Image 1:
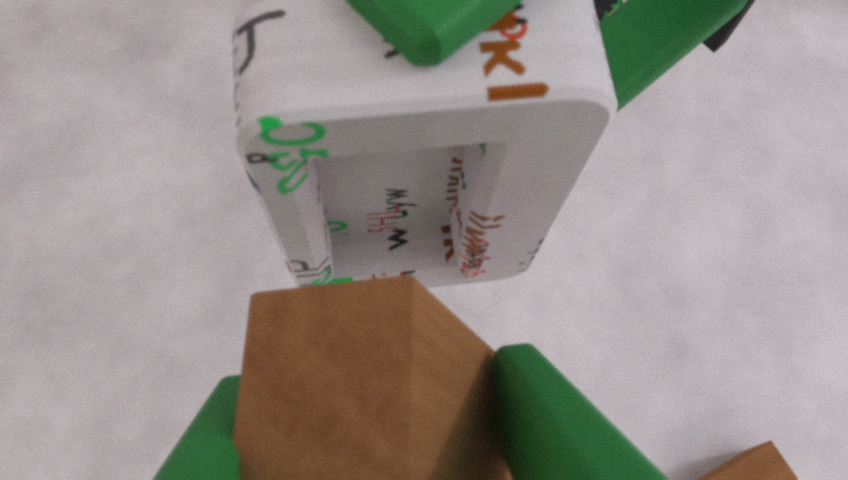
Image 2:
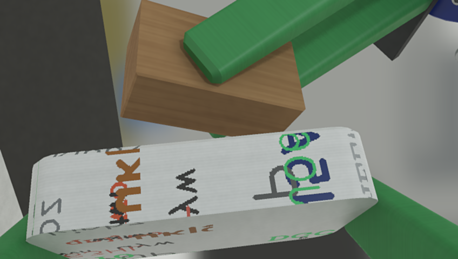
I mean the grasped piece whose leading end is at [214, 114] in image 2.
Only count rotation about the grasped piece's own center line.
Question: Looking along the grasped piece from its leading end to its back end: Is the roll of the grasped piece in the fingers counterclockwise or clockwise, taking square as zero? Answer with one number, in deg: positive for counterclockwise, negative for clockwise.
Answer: -23
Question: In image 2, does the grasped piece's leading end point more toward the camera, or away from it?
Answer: Toward
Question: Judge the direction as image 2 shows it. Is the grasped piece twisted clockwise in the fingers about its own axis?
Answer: Yes
